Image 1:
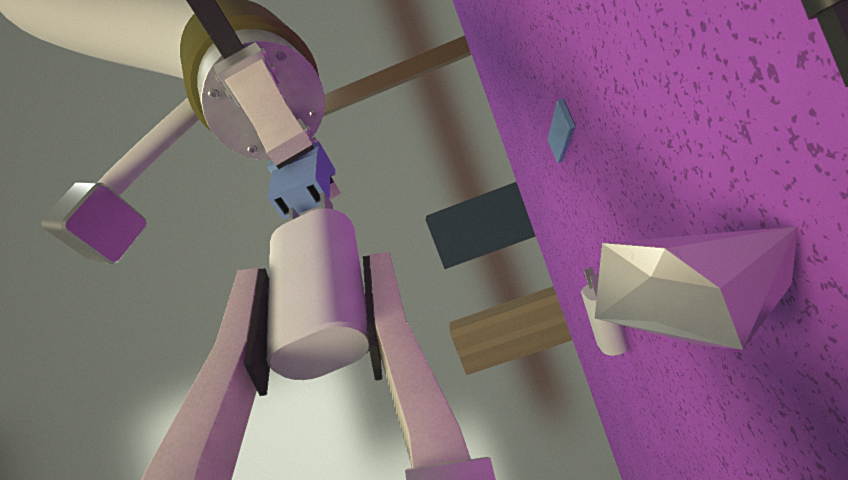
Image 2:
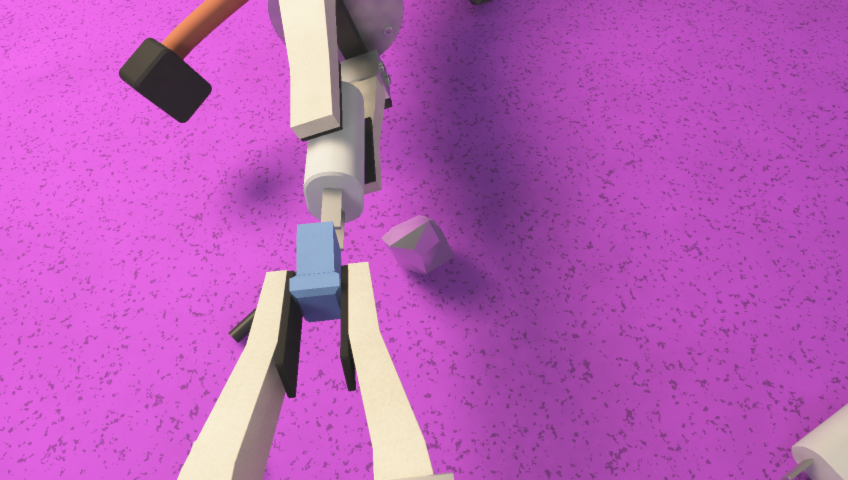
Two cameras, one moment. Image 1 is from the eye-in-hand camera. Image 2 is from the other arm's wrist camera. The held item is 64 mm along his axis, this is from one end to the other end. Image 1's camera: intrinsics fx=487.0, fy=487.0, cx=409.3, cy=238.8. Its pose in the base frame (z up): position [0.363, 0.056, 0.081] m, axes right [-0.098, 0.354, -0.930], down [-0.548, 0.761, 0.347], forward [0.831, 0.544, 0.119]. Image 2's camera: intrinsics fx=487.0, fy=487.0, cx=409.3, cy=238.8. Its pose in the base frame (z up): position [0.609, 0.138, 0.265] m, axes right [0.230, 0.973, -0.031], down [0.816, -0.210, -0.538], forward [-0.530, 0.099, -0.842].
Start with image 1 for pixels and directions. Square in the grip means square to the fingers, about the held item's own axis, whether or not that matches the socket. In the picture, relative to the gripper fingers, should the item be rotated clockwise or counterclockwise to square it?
It should be rotated clockwise.
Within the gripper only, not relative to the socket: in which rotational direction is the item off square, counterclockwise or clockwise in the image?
Counterclockwise
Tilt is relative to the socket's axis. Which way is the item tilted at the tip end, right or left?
Left
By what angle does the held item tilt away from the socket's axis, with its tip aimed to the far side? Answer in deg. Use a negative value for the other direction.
-1
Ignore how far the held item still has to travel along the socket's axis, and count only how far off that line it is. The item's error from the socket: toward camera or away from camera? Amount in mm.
Away from camera, 1.4 mm.
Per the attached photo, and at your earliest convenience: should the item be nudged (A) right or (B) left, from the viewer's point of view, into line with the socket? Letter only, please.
B
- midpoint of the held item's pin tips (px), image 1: (310, 205)
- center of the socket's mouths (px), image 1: (298, 199)
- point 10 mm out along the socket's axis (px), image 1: (297, 217)
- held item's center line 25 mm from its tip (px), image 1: (313, 253)
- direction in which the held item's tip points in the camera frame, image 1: [-0.18, -0.67, 0.72]
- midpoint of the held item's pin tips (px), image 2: (332, 240)
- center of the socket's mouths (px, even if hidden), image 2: (320, 238)
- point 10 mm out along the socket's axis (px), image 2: (319, 213)
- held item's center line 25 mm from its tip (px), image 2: (335, 182)
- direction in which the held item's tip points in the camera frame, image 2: [0.05, 0.83, -0.56]
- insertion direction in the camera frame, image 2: [0.11, 0.85, -0.51]
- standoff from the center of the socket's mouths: 0.0007 m
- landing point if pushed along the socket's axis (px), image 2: (332, 242)
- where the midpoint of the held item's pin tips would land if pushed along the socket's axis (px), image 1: (310, 204)
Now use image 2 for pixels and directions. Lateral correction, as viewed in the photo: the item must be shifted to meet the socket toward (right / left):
Left
